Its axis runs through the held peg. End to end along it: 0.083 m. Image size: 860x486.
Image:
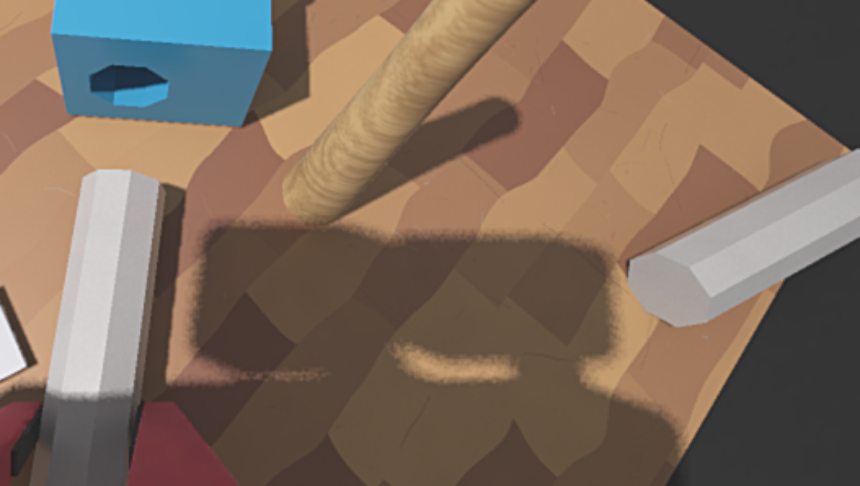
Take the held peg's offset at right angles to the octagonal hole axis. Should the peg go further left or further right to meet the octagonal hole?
left
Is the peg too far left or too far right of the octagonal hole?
right
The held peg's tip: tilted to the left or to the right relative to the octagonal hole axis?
right
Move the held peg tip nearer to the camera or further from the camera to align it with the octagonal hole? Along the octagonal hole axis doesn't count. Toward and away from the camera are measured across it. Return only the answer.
nearer
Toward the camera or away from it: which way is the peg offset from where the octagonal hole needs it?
Away
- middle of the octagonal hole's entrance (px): (128, 87)
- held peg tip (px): (124, 185)
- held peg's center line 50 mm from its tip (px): (96, 377)
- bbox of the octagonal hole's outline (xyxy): [88, 65, 168, 106]
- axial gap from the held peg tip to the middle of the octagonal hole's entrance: 25 mm
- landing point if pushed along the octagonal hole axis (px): (130, 103)
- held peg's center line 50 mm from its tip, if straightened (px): (111, 378)
